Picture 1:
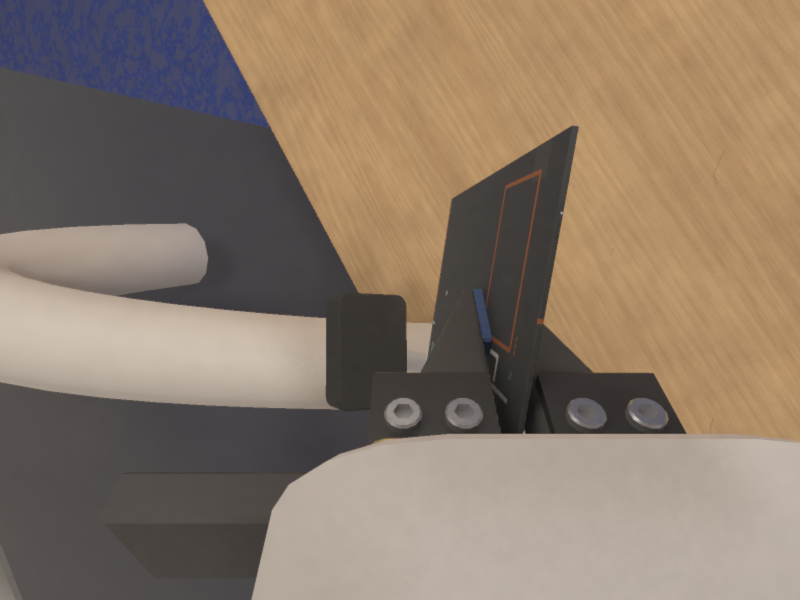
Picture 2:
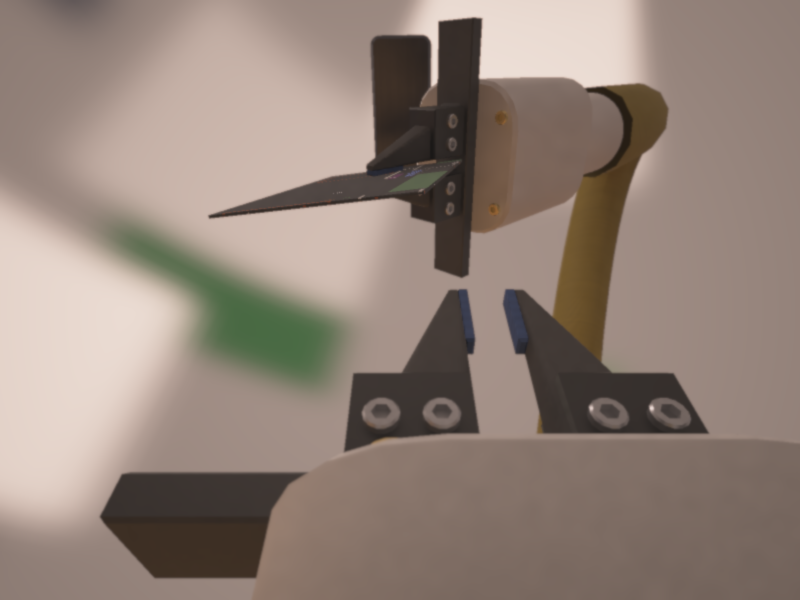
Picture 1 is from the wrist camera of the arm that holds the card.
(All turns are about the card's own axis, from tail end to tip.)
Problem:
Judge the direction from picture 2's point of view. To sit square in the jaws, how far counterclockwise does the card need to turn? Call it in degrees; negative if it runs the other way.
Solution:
-8.3
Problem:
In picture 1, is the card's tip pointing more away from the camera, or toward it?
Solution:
away
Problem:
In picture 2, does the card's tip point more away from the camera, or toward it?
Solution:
toward
